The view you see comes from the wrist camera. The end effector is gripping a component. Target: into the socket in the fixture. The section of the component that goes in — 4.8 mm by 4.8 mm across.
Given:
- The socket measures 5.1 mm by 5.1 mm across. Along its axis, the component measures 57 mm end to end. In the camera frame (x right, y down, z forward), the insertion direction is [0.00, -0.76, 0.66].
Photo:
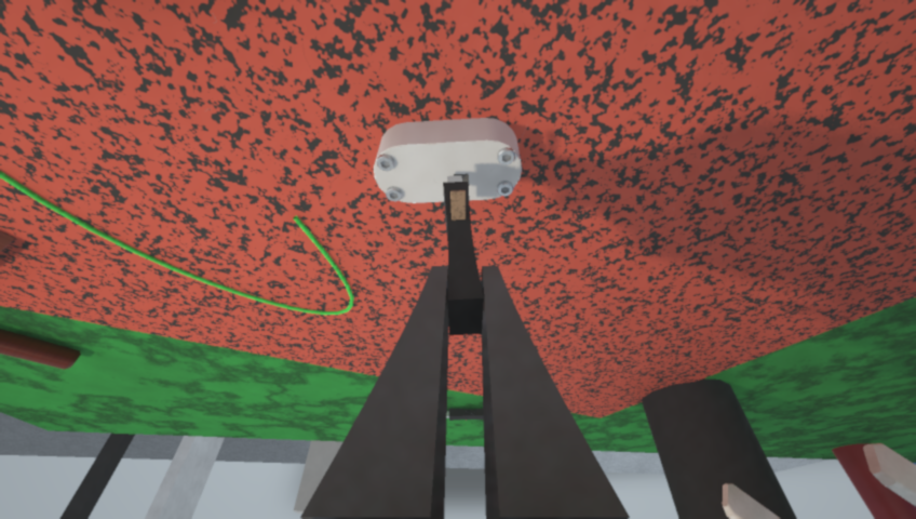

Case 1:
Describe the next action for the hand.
Tilt the component's tail end 3° left and 5° away from the camera, pivoting on its leading end. Twist it 3° counterclockwise, as seen from its tail end. Move the component 2.4 mm right and 1.9 mm away from the camera. Then guide it straight in.
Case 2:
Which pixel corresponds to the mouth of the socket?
(461,180)
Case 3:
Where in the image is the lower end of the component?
(454,179)
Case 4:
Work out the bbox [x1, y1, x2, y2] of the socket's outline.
[453, 173, 469, 186]
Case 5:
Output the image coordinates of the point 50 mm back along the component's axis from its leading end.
(463,294)
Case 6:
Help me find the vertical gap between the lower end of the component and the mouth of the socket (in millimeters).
2.2 mm
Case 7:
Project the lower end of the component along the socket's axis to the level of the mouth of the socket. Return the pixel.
(454,175)
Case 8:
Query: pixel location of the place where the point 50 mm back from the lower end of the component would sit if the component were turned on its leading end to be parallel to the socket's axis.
(451,304)
